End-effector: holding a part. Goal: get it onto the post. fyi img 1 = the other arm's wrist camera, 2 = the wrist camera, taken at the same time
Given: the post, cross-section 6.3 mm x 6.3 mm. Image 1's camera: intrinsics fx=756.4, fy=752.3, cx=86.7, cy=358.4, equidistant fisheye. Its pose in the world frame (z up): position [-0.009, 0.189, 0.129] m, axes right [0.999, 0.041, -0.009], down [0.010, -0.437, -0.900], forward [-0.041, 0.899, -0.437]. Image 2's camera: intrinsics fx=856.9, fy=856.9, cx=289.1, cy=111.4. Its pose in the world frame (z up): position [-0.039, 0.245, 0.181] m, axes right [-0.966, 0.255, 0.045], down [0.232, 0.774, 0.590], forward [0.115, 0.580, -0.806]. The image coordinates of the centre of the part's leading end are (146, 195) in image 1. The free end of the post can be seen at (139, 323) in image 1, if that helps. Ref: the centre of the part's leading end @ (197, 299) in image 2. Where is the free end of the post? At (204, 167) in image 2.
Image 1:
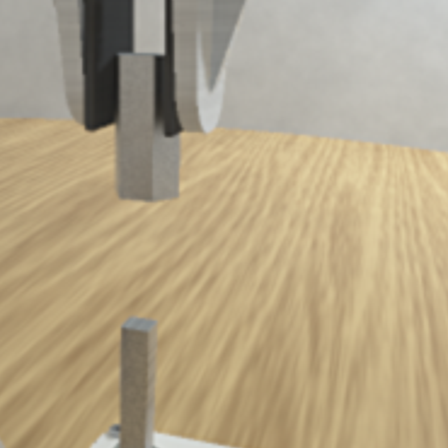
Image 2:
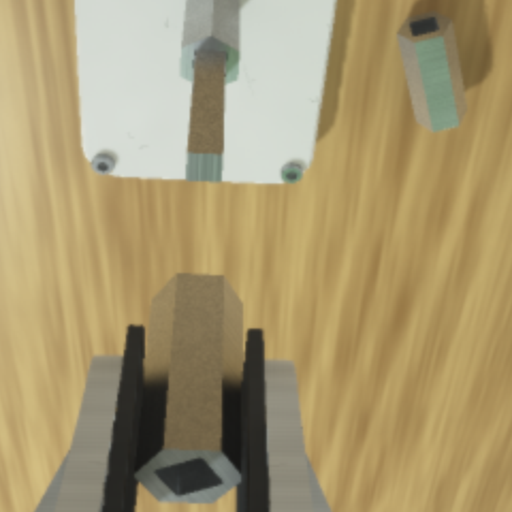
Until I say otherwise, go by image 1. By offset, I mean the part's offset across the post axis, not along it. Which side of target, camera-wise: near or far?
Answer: Far.

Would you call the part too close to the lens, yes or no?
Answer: No

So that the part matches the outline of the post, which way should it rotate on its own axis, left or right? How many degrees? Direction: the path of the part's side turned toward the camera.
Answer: Left, 27.9°

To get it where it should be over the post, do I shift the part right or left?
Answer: left

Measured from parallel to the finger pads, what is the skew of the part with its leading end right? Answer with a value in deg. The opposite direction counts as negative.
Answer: 0.2

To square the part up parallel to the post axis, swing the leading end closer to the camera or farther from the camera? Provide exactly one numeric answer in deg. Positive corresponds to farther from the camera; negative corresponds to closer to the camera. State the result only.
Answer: 0.5

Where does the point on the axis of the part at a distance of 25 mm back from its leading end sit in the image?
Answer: (147, 72)

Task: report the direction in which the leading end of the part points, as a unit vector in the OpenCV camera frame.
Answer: [0.01, 0.90, 0.43]

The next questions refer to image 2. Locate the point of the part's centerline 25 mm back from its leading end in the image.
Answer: (190, 450)

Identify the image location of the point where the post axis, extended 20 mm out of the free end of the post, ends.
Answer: (199, 250)

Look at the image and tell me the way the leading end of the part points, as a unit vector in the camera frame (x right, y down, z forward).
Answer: [-0.05, -0.60, 0.80]

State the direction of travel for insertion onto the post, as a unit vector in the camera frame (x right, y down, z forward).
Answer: [-0.05, -0.59, 0.81]

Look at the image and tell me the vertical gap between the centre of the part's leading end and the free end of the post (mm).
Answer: 27 mm

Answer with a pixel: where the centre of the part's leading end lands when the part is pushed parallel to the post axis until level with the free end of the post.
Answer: (204, 182)

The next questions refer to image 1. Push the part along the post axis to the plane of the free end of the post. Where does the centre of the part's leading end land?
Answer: (144, 318)
